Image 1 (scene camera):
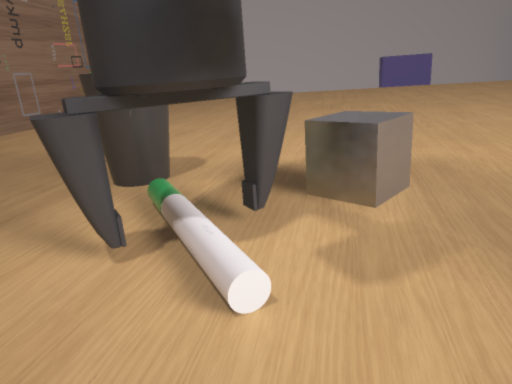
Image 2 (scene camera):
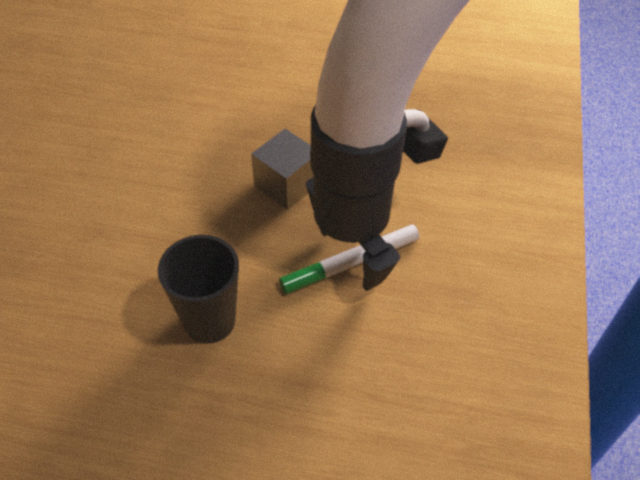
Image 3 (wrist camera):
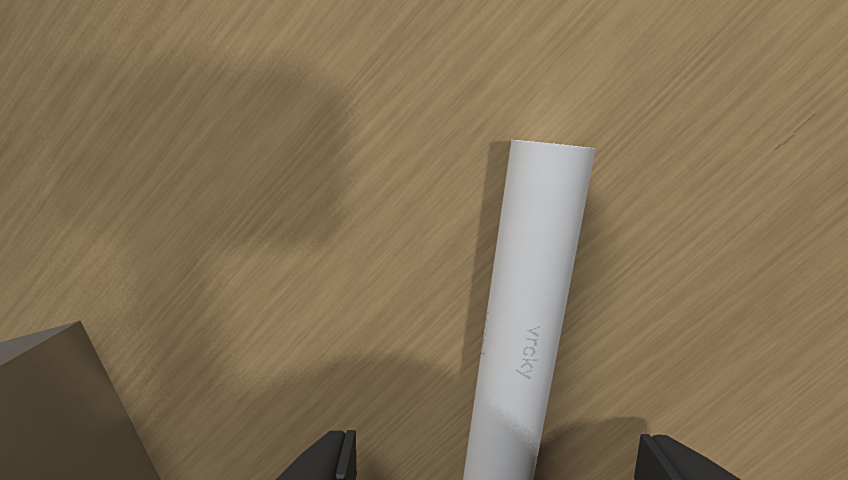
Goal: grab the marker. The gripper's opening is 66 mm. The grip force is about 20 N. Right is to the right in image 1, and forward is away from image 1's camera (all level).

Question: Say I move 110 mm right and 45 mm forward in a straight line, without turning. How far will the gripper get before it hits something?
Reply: About 24 mm
